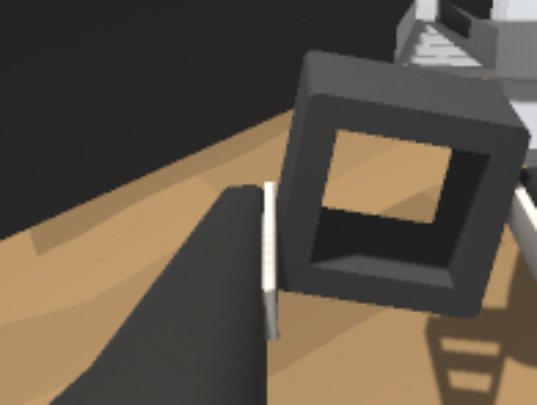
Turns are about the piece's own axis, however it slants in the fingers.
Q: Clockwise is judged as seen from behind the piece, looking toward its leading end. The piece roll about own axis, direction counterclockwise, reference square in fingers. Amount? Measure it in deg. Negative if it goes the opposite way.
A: -14
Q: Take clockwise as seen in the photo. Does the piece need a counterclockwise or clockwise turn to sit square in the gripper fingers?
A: Counterclockwise
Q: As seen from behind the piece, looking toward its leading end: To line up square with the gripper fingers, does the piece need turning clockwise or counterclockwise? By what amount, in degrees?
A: 14° counterclockwise
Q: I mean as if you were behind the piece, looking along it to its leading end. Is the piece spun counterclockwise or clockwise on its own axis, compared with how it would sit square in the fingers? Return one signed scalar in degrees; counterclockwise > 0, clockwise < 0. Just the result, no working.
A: -14
